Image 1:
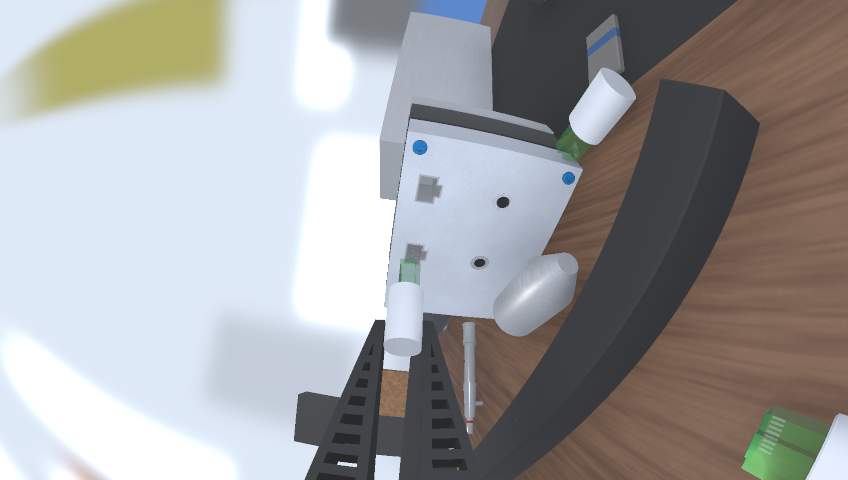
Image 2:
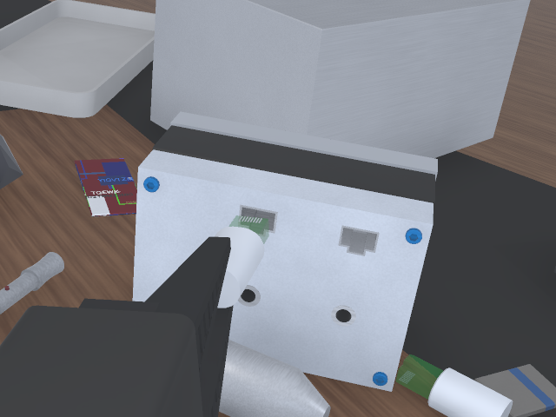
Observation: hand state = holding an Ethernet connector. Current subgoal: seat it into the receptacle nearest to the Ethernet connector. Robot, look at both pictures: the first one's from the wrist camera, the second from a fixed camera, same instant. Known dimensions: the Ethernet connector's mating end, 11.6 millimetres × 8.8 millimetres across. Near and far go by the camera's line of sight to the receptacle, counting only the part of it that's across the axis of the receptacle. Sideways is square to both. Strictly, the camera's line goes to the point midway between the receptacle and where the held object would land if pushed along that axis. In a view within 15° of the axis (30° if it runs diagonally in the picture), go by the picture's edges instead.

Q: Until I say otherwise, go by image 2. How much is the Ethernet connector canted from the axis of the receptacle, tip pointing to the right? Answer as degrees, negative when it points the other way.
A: 5
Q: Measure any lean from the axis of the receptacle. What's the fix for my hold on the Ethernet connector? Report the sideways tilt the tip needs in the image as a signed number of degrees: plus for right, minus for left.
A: -5°
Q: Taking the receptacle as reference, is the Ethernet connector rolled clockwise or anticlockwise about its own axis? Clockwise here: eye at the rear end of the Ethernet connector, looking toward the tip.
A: anticlockwise
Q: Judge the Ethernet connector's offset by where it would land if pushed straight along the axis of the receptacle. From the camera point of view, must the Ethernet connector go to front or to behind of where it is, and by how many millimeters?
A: To behind, 2.0 mm
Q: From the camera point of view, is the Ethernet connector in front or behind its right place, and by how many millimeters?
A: In front, 2.0 mm
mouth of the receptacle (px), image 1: [413, 254]
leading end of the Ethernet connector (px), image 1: [408, 266]
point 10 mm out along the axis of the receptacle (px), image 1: [412, 268]
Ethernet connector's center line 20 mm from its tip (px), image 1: [405, 302]
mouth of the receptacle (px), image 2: [257, 219]
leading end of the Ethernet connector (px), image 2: [252, 225]
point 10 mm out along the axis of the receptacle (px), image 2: [251, 232]
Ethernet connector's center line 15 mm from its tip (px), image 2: [239, 245]
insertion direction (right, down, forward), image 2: [0.19, -0.44, 0.88]
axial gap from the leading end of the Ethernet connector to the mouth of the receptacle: 8.7 mm
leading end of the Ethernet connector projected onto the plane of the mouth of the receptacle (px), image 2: [258, 213]
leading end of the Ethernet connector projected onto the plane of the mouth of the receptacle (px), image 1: [409, 253]
